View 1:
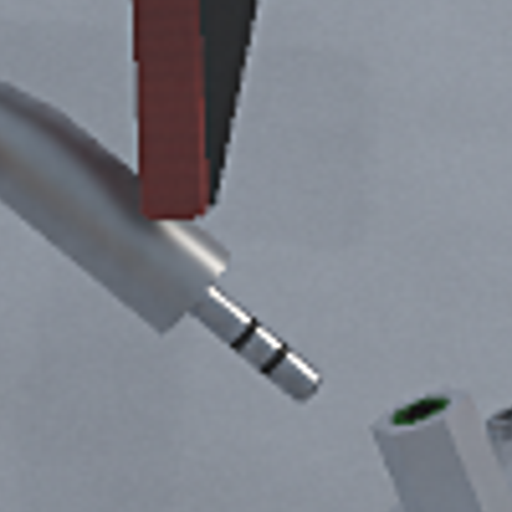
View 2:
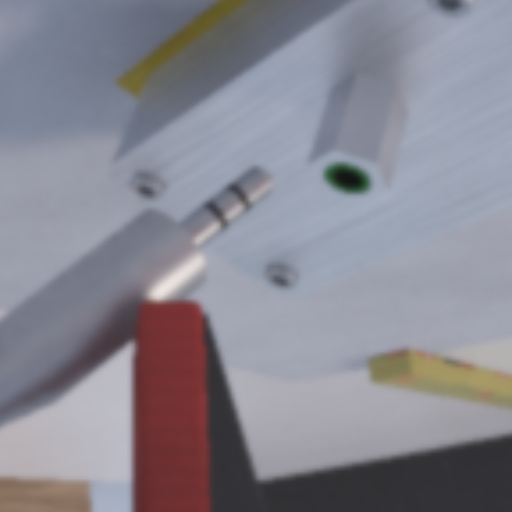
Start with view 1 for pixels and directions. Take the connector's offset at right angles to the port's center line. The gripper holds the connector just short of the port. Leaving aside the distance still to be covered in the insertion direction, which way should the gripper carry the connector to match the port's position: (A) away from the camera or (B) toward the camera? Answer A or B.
B

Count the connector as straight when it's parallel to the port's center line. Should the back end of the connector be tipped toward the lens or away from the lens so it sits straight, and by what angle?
Toward the lens, 6°

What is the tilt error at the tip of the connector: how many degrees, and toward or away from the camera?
6° toward the camera

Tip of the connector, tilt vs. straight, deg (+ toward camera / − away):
6°

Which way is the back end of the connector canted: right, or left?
It's canted left.

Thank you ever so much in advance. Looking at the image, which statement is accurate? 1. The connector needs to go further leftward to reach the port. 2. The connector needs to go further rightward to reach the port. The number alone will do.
2

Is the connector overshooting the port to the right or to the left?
left
